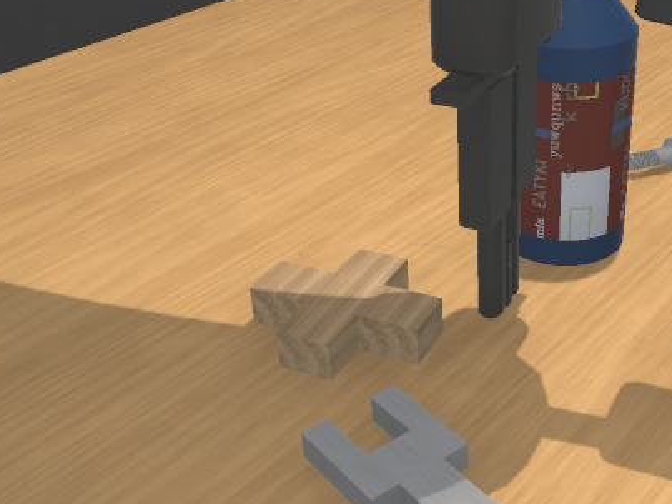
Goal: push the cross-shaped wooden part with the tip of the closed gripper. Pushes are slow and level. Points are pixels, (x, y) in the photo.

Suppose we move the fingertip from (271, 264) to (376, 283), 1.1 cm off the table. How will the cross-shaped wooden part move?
It slides, and turns clockwise by about 25° (seen from above).
